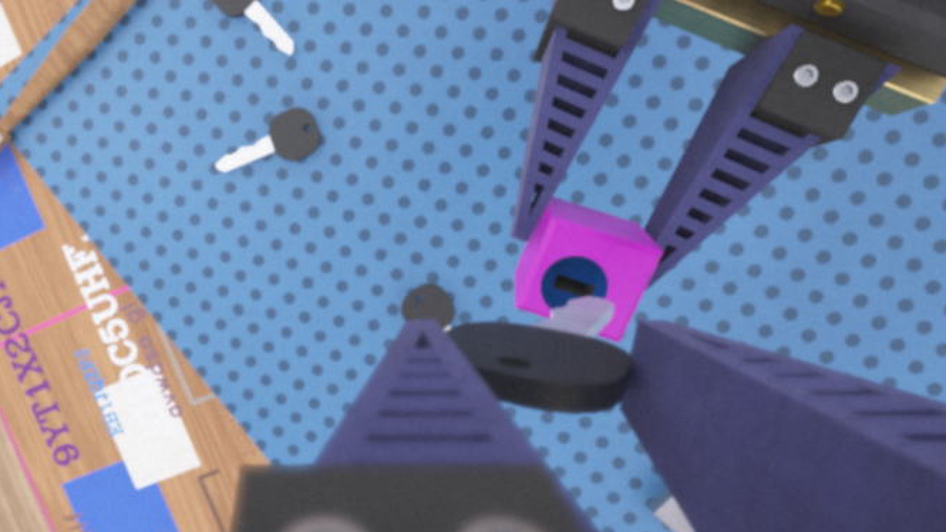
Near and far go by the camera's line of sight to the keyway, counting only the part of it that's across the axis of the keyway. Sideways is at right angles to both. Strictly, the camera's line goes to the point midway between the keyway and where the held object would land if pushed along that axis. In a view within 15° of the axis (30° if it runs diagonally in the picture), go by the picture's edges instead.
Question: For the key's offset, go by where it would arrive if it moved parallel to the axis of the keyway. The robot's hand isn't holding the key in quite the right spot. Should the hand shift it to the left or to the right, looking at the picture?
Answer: It should shift it to the left.

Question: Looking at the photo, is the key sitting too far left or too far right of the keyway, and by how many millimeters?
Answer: Too far right, 2.5 mm

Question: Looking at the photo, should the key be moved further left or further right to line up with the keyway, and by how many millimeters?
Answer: Further left, 2.5 mm

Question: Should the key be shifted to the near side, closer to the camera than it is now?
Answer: No

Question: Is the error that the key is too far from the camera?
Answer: No

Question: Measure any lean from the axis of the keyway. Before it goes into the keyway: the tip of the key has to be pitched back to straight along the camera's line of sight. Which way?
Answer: Toward the lens

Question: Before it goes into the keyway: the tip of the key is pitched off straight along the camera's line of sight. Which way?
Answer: Away from the lens

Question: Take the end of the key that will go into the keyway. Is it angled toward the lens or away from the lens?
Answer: Away from the lens

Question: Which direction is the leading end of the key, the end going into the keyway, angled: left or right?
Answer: right

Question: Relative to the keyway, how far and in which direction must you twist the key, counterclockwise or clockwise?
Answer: Twist it 14.6° clockwise.
